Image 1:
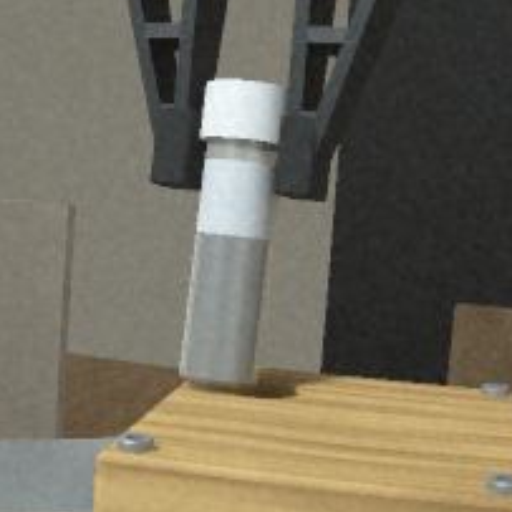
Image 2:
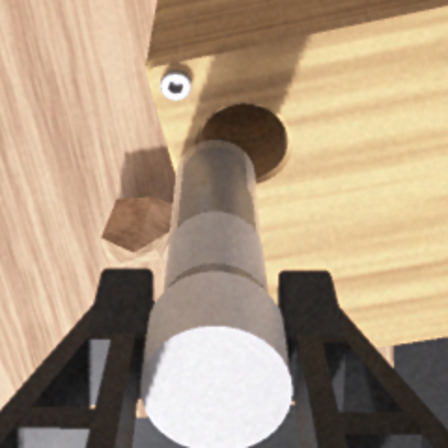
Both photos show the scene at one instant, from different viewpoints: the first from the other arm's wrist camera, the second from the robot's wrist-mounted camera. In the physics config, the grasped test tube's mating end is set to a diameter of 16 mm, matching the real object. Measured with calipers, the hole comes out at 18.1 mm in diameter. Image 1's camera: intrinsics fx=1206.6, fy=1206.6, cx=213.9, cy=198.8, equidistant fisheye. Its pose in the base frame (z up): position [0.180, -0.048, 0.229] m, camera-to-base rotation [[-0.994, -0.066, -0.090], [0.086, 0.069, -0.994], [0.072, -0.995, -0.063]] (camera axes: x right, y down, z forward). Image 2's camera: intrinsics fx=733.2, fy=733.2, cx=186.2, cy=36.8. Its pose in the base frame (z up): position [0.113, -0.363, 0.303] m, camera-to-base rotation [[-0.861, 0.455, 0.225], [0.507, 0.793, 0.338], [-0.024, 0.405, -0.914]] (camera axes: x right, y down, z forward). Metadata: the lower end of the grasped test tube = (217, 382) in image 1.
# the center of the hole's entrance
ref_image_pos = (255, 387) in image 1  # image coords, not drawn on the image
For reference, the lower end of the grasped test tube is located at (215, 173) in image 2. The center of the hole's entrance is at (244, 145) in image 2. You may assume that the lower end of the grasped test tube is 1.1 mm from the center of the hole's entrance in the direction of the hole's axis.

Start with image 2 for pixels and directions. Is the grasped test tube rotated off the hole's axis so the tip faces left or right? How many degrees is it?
0°

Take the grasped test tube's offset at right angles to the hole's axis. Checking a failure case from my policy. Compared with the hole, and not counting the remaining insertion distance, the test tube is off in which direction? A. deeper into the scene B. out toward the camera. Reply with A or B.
A

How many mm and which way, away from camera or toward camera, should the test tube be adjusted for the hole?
5.8 mm toward the camera.

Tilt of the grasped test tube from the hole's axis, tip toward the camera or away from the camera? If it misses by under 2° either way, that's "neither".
Away

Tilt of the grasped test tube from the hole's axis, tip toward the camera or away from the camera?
Away
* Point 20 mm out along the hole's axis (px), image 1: (263, 291)
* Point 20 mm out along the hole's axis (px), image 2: (249, 205)
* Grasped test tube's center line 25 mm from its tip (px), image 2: (215, 239)
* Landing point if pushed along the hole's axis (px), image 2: (215, 170)
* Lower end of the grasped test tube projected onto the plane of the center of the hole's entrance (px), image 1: (217, 387)
